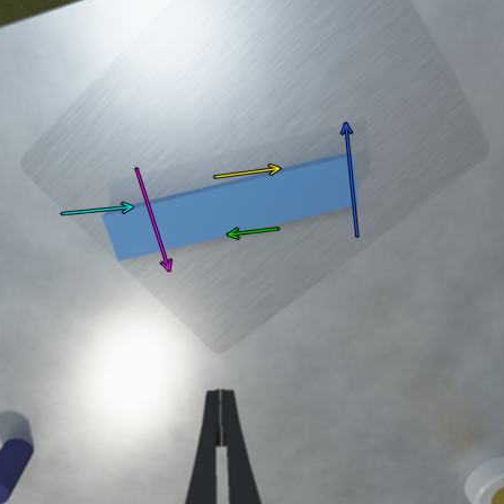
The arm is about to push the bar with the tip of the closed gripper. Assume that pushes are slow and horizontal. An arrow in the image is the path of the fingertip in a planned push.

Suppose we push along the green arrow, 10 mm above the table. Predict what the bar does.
It slides along with almost no turn.
